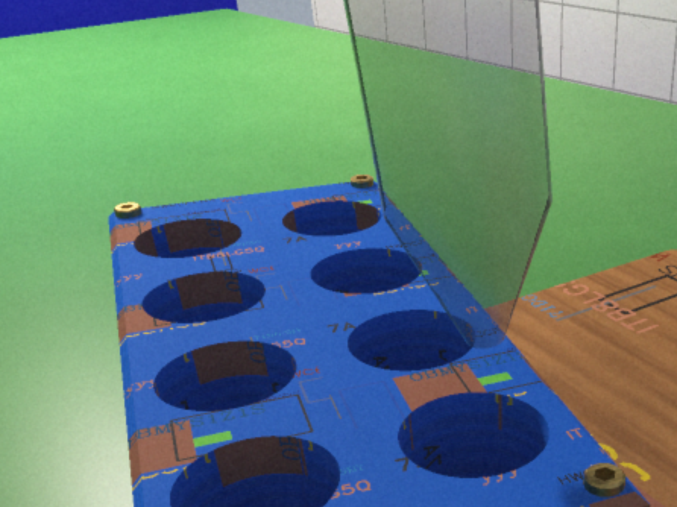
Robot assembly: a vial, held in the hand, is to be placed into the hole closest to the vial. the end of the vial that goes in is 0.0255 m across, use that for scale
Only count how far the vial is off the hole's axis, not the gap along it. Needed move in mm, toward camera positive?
4 mm
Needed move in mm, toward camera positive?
4 mm
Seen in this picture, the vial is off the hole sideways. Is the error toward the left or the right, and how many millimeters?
Toward the right, 2 mm
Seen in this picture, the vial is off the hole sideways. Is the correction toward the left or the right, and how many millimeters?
Toward the left, 2 mm
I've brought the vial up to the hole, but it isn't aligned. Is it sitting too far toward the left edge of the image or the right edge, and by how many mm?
The right edge, 2 mm
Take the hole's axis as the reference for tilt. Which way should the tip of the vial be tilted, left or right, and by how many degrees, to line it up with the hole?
Left, 4.9 degrees
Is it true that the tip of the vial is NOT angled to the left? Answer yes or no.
yes
